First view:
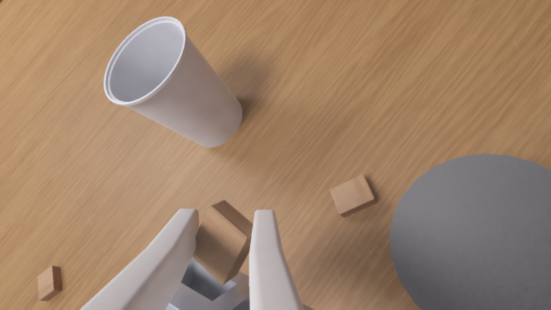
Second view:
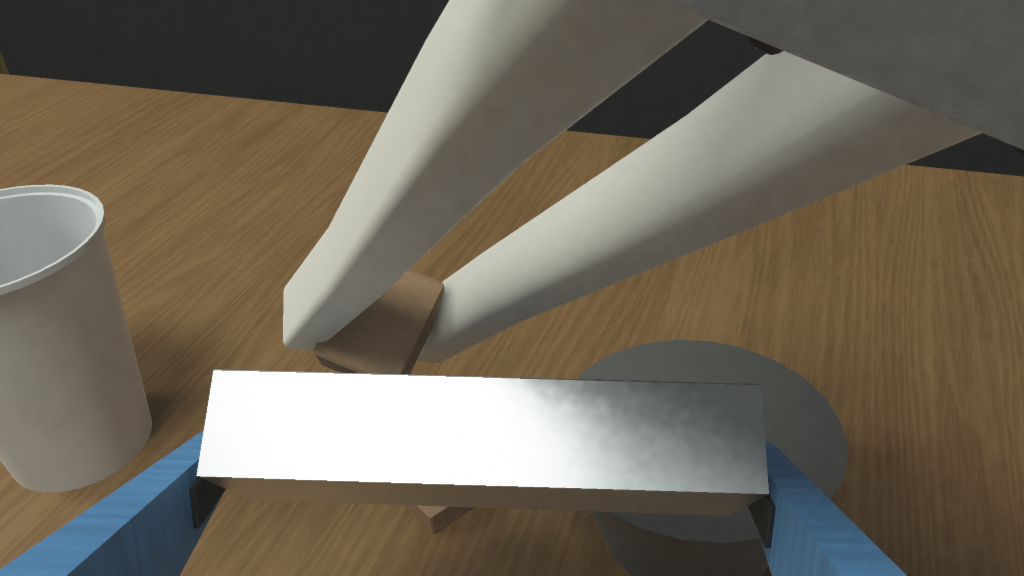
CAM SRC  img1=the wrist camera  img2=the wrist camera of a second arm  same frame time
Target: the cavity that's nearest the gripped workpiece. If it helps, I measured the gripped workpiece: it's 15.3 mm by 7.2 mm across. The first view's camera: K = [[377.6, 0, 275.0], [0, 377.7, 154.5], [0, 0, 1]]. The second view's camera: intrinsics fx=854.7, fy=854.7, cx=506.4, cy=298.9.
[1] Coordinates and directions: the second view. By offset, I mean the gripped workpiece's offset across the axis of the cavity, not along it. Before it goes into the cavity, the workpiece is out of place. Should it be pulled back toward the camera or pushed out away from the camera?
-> Pulled back
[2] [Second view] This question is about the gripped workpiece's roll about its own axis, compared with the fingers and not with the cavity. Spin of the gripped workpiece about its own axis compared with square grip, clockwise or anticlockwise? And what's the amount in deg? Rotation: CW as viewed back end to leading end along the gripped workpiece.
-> clockwise, 35°
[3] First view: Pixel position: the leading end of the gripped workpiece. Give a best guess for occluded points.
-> [212, 264]
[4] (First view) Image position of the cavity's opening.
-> [201, 279]
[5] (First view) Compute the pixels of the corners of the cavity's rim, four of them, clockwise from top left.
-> [167, 274], [193, 260], [237, 283], [212, 301]
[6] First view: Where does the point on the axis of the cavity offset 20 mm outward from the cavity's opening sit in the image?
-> [205, 221]
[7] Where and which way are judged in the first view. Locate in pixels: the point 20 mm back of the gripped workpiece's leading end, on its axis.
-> [234, 218]
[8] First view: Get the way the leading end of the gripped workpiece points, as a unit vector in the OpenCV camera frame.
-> [-0.41, 0.81, 0.43]
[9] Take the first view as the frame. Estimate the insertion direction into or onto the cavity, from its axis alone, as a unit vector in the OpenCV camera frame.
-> [-0.11, 0.95, 0.28]
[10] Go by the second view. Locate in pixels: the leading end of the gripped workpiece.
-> [355, 375]
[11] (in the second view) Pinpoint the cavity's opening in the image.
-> [342, 395]
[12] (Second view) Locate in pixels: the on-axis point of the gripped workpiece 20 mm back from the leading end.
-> [406, 275]
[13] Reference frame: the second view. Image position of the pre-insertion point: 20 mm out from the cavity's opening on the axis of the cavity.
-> [354, 283]
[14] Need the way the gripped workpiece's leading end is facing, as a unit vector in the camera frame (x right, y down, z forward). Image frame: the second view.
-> [-0.39, 0.86, -0.33]
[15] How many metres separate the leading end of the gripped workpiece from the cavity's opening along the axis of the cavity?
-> 0.0043 m
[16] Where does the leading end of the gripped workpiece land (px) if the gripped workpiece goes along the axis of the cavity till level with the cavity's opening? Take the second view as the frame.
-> [353, 400]
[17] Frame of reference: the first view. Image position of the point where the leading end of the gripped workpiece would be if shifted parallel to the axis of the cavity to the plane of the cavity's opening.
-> [211, 276]
